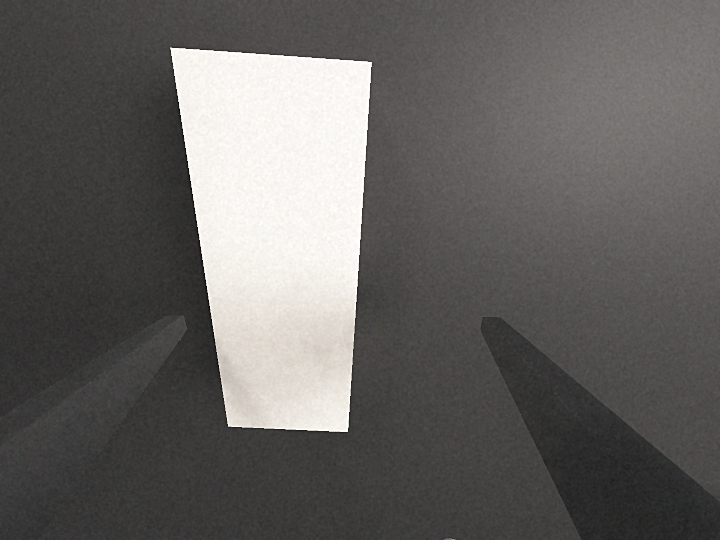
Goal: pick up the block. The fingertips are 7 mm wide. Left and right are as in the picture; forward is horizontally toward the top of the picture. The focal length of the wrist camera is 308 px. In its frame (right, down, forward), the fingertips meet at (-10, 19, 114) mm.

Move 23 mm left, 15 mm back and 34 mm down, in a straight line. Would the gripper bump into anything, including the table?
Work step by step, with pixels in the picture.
Path of the gripper's tip: (333, 322) to (292, 310)
Height above the table: 49 mm to 15 mm
Nothing is in the way.
Answer: No.

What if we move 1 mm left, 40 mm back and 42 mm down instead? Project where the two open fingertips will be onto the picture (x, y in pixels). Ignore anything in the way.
(240, 342) and (440, 343)

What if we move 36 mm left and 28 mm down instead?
(137, 288) and (378, 289)

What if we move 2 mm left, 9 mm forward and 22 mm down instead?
(203, 275) and (461, 276)

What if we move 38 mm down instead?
(227, 278) and (452, 279)

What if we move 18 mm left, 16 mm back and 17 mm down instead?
(172, 332) and (420, 333)

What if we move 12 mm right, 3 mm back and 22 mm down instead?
(241, 300) and (489, 301)

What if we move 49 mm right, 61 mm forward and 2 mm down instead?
(307, 143) and (677, 144)

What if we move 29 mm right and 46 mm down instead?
(290, 272) and (505, 272)
